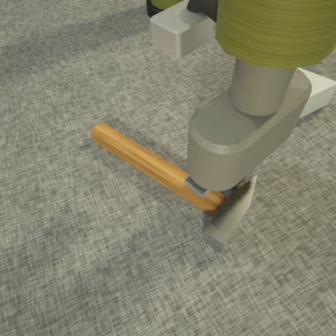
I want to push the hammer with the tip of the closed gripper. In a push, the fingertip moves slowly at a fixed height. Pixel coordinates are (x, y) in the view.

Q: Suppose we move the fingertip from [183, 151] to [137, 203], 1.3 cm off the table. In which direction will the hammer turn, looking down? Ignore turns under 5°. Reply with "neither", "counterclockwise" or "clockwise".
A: counterclockwise
